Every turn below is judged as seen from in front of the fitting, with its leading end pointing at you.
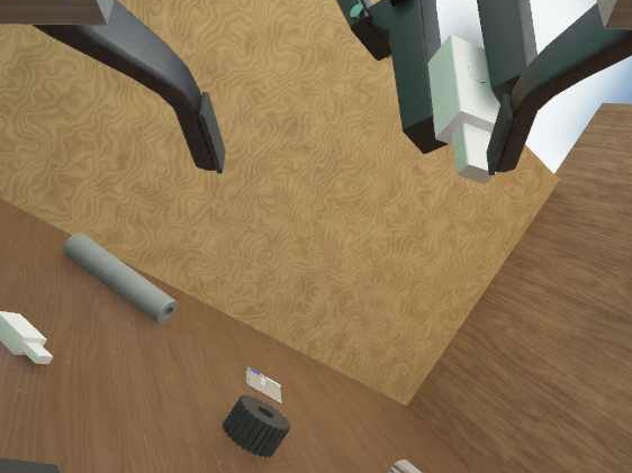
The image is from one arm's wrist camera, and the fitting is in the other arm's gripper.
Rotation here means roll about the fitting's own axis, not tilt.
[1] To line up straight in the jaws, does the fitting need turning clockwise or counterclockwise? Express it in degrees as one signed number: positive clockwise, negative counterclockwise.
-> +28
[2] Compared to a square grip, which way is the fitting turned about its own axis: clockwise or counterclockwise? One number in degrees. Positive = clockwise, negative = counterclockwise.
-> -28
